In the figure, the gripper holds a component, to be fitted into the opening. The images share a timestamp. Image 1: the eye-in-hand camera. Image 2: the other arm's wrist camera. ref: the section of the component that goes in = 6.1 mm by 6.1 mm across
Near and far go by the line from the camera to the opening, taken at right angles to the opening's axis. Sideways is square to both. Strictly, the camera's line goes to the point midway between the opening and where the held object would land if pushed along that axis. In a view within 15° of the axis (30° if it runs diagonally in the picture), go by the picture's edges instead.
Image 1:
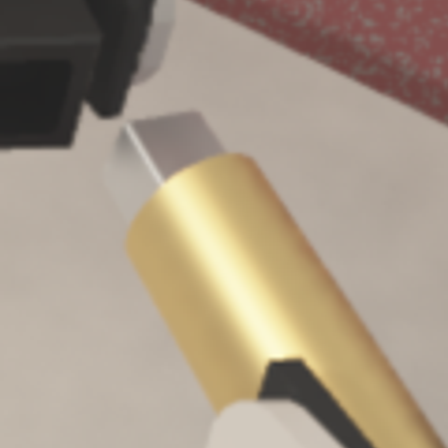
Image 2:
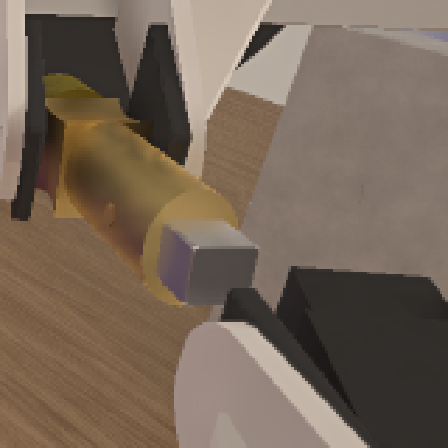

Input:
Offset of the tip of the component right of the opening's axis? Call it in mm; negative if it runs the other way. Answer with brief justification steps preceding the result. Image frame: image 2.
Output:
Leading end at (221, 277), opening at (338, 319)
Gap along the axis ≈ 5.6 mm
Pushed straight in, it lands at (235, 313)
Its miss has a component of 91.8 px left
Scale that way ≈ 12.95 px/mm
Offset = 91.8 / 12.95 = 7.1 mm
=> -7.1
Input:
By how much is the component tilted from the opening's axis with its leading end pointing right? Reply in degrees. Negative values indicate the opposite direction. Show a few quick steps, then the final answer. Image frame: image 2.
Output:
Leading end at (221, 277)
50 mm back along its center line: (61, 132)
If it were straight, that would be at (142, 69)
The difference has a component of 99.9 px left
At about 7.83 px/mm, that's 99.9 / 7.83 = 12.8 mm
Its back end leans asin(12.8 / 50) = 15° that way, so its leading end points right
=> 15
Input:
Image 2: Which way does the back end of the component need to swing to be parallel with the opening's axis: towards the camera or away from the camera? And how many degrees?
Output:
3 degrees towards
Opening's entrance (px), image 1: (21, 98)
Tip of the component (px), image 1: (148, 142)
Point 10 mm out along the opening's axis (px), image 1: (55, 180)
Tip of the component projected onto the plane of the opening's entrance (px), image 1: (125, 98)
